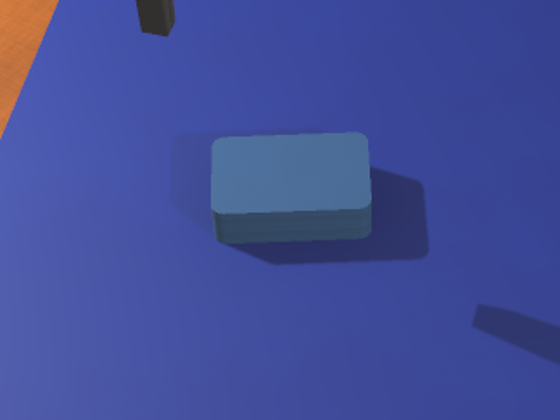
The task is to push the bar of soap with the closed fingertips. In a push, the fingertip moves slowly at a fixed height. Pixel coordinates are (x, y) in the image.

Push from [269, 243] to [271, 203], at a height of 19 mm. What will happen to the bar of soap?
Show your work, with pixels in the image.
In the image, it goes mostly up.
The center of mass is at [291, 187]. Projected to the push's height, it's at [291, 181].
The push's line passes left of the center of mass.
Pushing up, left of the center of mass, turns it clockwise.
Answer: It slides, and turns clockwise by about 15° (seen from above).
